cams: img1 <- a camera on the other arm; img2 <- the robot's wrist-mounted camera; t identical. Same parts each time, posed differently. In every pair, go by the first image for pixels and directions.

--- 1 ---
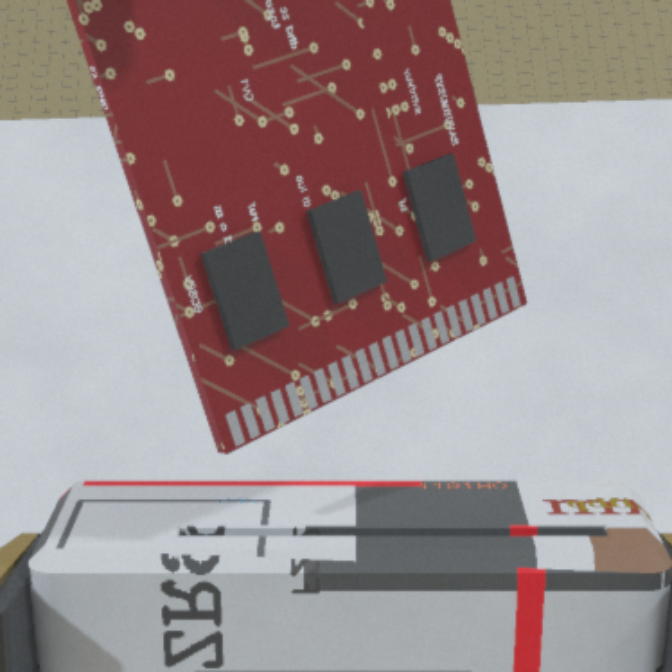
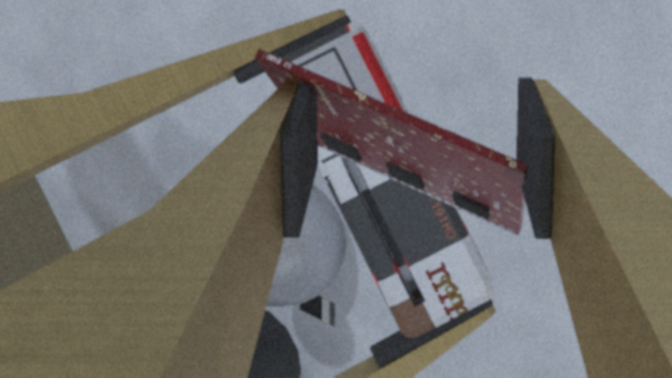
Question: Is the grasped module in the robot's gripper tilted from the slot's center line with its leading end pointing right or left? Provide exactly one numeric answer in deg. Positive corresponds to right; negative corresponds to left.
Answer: 16
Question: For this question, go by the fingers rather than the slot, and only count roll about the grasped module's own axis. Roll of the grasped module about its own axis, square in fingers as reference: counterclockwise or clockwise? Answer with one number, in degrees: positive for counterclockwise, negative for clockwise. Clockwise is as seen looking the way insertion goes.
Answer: -25
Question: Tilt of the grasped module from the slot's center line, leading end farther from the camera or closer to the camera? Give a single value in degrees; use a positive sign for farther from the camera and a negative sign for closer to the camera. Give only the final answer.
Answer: -3
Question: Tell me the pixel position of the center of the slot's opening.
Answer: (392, 530)
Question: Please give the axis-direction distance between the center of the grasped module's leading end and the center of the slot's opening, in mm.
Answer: 14

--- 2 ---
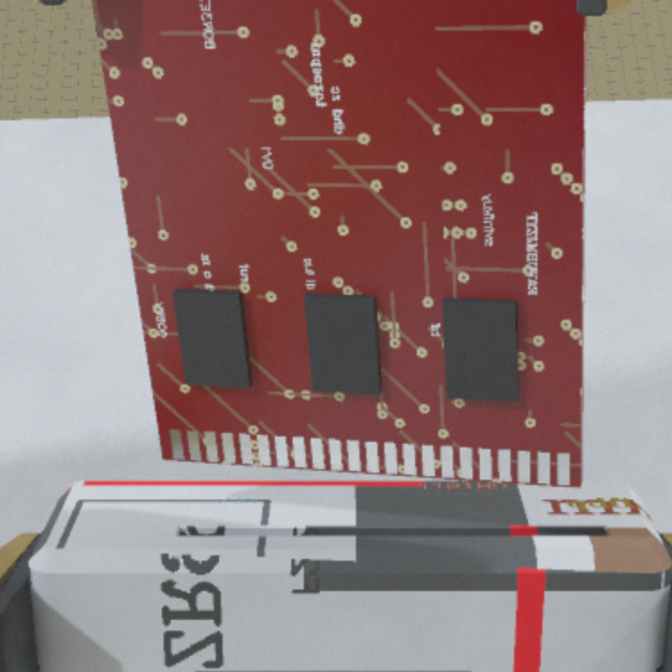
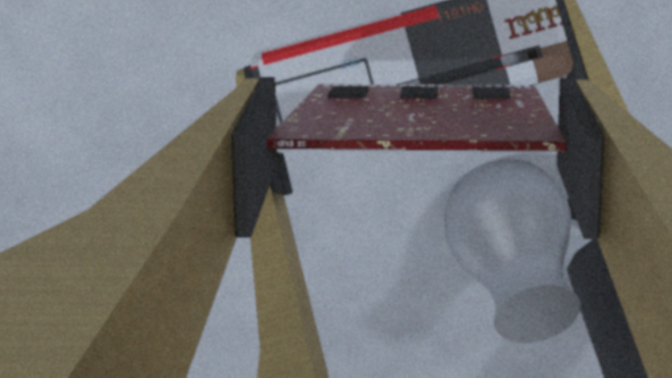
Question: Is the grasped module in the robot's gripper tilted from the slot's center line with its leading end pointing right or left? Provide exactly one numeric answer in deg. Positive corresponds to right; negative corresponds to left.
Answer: 4
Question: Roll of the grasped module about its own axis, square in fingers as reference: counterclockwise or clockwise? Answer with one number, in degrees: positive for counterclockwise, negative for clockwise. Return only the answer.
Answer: 0
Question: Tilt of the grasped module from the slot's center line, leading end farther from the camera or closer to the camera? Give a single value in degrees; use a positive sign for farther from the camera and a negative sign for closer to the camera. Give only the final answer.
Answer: 7
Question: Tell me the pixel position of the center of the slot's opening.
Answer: (392, 530)
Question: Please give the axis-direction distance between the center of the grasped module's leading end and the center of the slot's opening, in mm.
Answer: 7

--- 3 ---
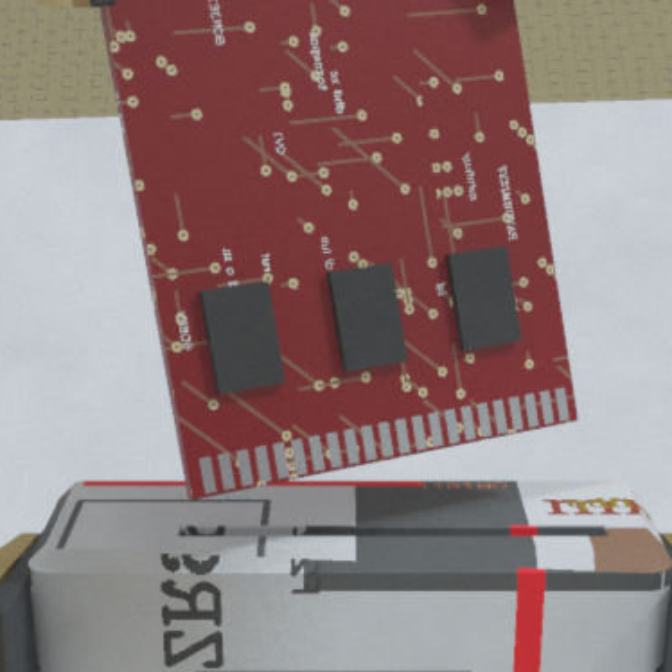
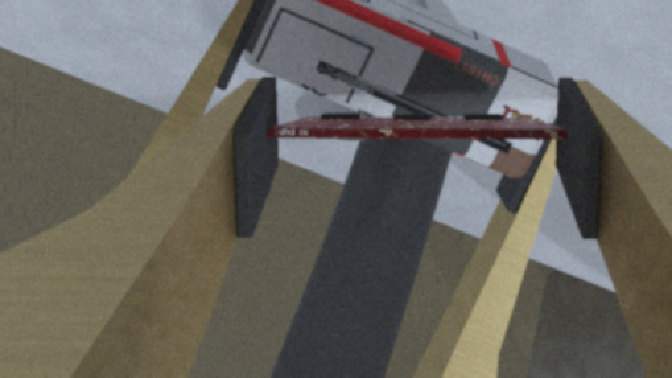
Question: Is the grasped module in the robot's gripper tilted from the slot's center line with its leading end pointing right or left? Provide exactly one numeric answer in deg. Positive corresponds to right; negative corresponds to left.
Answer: 10
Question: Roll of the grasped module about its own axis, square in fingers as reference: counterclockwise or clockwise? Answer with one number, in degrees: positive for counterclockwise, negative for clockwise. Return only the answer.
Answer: 0
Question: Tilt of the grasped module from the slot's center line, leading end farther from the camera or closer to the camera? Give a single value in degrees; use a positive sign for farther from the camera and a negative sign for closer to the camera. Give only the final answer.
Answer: -16
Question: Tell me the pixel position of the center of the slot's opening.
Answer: (392, 530)
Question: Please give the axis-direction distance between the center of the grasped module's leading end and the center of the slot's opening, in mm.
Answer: 8

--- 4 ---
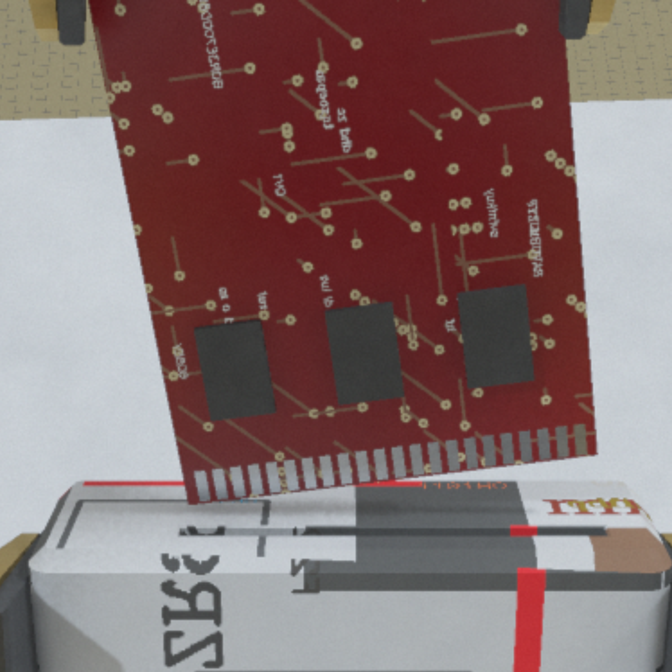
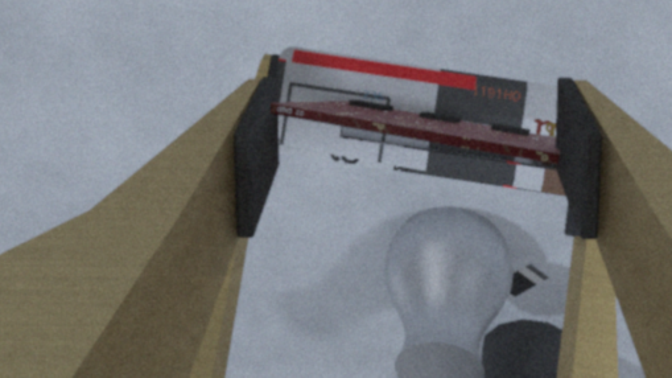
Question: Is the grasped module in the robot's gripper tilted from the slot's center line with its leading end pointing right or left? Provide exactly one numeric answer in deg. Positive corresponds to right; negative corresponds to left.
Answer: 8
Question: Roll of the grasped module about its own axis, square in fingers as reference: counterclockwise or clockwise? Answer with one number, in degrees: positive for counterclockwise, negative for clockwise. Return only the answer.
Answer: -9
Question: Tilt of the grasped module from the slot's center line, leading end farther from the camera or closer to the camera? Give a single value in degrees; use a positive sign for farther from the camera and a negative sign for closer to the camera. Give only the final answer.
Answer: 1
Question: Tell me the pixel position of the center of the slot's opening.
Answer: (392, 530)
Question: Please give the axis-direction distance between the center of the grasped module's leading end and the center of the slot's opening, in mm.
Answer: 4

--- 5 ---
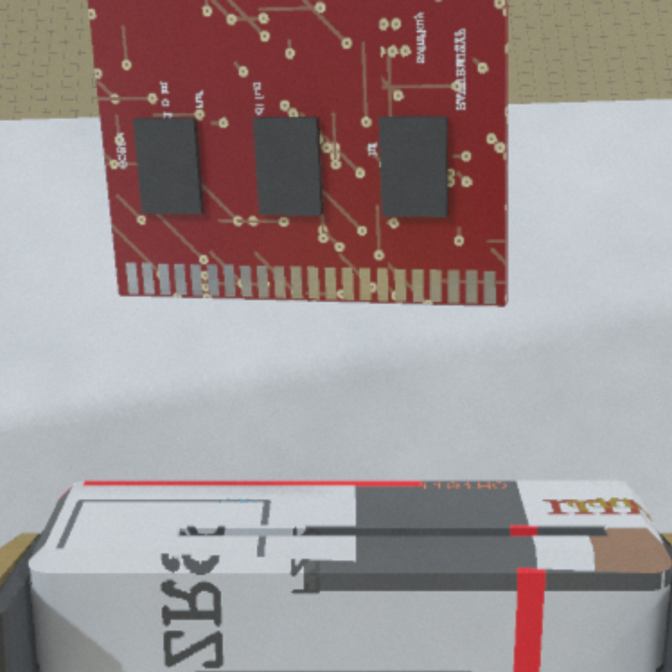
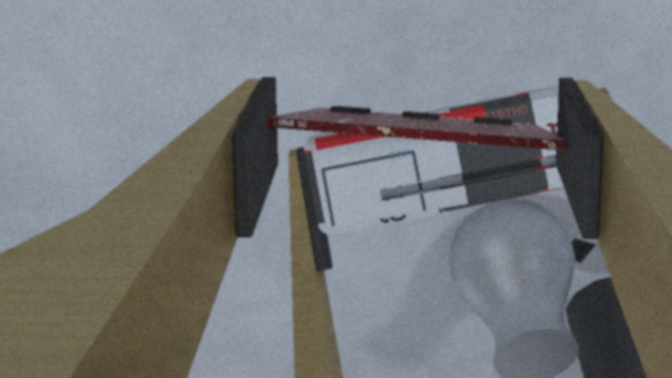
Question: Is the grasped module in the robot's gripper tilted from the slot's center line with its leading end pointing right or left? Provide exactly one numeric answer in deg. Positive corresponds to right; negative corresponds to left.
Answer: 2
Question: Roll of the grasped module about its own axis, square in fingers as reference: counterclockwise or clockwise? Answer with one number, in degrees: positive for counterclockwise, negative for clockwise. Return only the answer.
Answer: -4
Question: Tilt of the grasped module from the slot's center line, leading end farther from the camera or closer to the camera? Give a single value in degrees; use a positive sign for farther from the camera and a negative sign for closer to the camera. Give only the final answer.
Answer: 0
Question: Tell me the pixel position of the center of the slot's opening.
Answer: (392, 530)
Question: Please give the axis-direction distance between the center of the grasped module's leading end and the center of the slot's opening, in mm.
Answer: 22

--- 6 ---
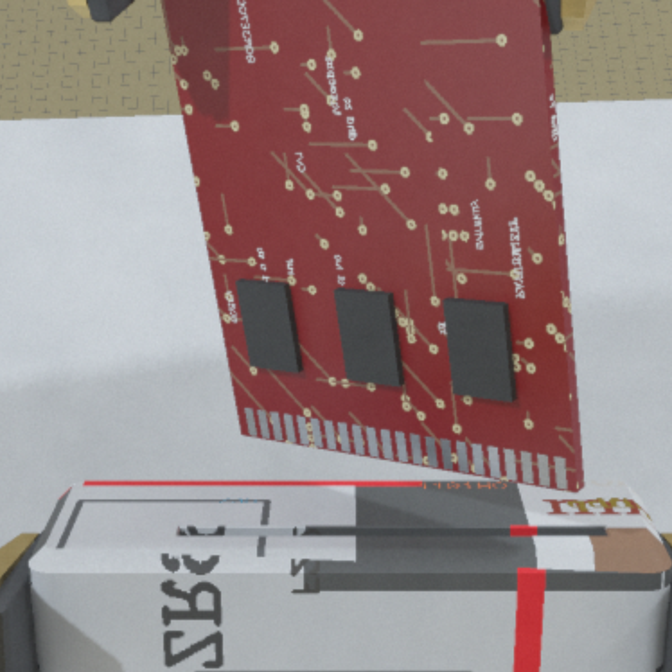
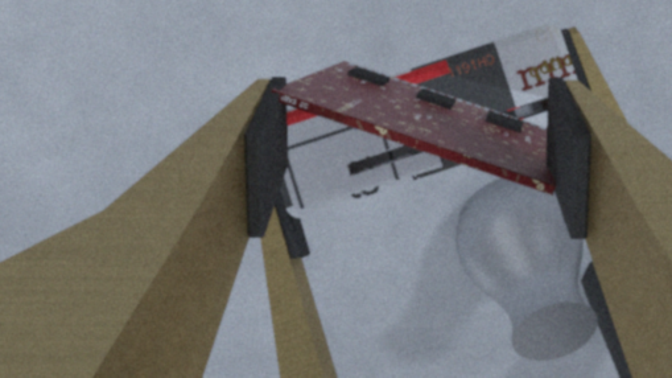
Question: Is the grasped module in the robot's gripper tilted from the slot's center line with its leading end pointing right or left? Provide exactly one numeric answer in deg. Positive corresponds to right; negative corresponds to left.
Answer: 8
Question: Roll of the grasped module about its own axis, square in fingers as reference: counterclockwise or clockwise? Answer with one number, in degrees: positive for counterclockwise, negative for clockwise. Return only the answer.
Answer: -18
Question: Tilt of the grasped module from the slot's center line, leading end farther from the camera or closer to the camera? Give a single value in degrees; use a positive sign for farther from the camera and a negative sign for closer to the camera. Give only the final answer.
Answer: 4
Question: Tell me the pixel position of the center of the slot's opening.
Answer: (392, 530)
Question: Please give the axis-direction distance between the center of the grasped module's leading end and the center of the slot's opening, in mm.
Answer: 5
